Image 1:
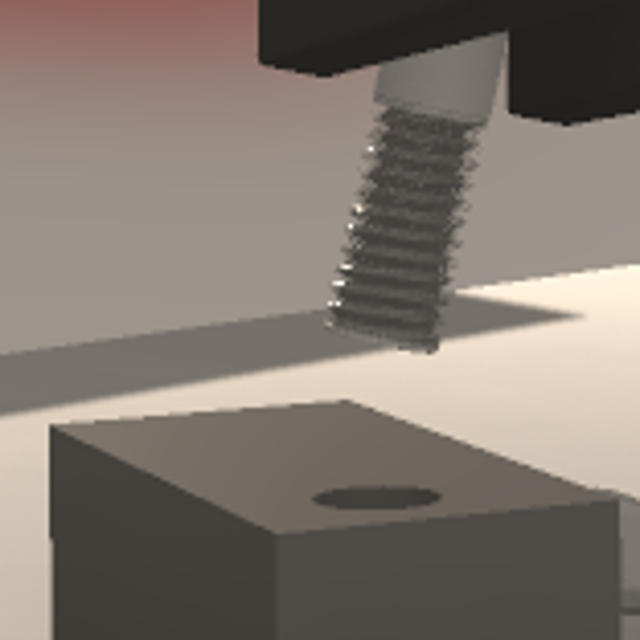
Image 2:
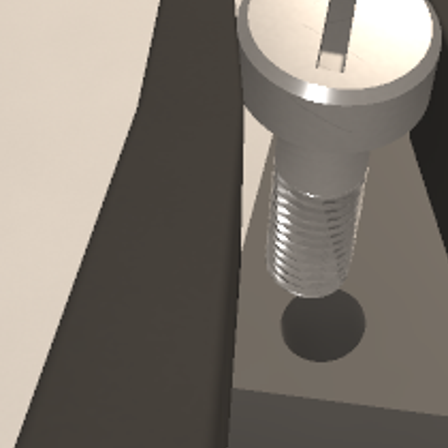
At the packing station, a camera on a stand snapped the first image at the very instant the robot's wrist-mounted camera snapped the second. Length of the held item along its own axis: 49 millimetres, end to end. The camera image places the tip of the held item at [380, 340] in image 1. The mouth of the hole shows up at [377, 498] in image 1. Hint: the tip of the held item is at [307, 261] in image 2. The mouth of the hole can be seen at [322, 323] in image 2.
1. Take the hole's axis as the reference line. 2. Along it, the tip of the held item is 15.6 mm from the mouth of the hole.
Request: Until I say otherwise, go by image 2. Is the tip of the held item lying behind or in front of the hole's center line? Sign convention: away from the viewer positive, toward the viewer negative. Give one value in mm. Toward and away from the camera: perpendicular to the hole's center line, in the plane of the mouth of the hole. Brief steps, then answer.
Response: Image 2: tip at [307, 261], hole at [322, 323]
Image 1: tip at [380, 340], hole at [377, 498]
Let g be the gap along the axis, d the offset away from image 2's camera, and s the offset to the right in image 2
s ≈ -0.1 mm
In image 2 it looks 8.3 mm out along the axis: 0.57 g + 0.82 d = 8.3
In image 1 it looks 15.2 mm out along the axis: 0.98 g + 0.13 d + 0.13 s = 15.2
Solving: g = 15.6 mm, d = -0.7 mm
Final answer: -0.7
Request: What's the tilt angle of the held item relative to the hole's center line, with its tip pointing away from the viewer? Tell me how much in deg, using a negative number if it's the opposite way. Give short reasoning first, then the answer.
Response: Tip at [307, 261]
30 mm back along its center line: [325, 124]
If it were straight, that would be at [272, 110]
The difference has a component of 21.3 px toward the viewer
At about 5.9 px/mm, that's 21.3 / 5.9 = 3.6 mm
Its tail end leans asin(3.6 / 30) = 7° that way, so its tip points away from the viewer
Final answer: 7
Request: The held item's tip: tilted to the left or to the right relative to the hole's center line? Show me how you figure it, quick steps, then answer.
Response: Tip at [307, 261]
30 mm back along its center line: [325, 124]
If it were straight, that would be at [272, 110]
The difference has a component of 47.7 px to the right
At about 8.13 px/mm, that's 47.7 / 8.13 = 5.9 mm
Its tail end leans asin(5.9 / 30) = 11° that way, so its tip points to the left
Final answer: left
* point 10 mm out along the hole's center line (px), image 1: [376, 396]
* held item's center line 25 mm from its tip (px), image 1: [435, 90]
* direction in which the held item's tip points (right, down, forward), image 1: [-0.21, 0.98, -0.01]
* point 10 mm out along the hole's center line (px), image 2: [313, 281]
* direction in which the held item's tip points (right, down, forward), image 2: [0.00, 0.75, 0.66]
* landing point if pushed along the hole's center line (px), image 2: [322, 328]
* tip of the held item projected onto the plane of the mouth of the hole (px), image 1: [382, 499]
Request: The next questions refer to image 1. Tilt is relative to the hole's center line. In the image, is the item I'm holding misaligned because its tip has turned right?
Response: No
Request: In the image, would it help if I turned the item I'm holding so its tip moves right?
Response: Yes
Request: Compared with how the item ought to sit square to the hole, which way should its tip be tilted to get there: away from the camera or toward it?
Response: Away from the camera
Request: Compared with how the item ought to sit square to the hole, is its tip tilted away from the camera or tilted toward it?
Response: Toward it
